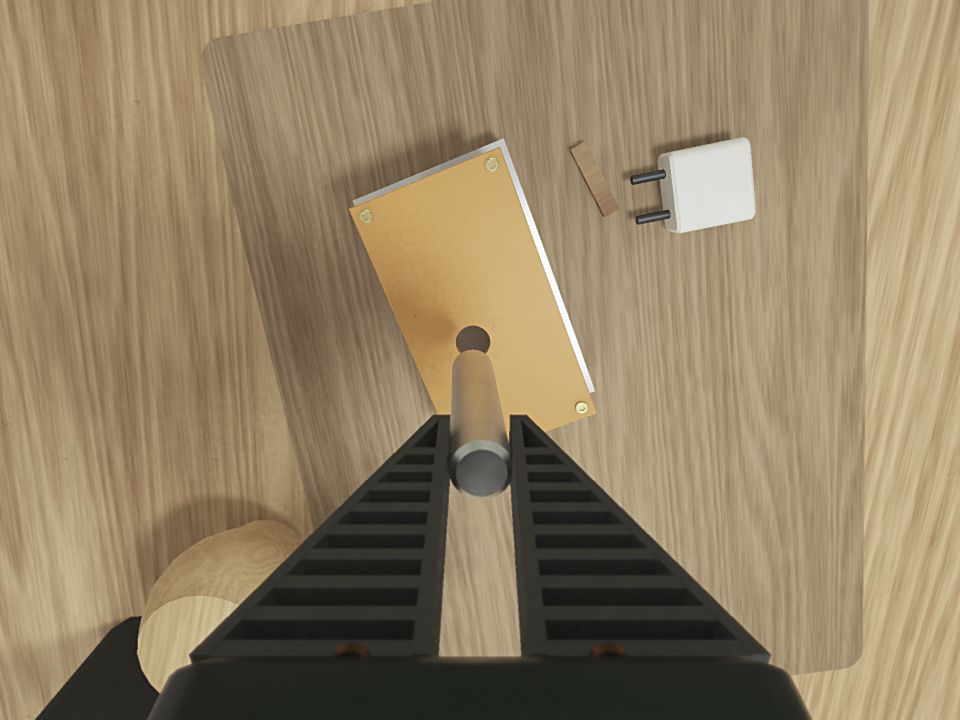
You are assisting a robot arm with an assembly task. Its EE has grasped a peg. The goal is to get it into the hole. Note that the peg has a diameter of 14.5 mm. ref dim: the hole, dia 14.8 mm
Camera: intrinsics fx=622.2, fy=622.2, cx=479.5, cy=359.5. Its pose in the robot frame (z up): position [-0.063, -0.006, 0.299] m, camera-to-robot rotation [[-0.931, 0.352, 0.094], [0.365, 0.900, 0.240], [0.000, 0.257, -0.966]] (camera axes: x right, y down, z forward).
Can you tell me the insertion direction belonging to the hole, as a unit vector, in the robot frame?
[0.00, 0.00, -1.00]
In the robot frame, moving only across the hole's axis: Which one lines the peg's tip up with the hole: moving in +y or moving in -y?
+y
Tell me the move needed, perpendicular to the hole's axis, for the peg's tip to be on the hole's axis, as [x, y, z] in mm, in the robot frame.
[0.5, 0.7, 0.0]
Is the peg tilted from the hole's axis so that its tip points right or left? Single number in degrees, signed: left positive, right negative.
2
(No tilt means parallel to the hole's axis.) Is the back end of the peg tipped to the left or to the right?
right
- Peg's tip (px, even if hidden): [472, 368]
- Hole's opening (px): [473, 342]
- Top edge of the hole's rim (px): [473, 325]
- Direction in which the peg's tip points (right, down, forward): [-0.04, -0.26, 0.97]
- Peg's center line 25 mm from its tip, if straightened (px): [471, 389]
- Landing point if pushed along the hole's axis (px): [473, 340]
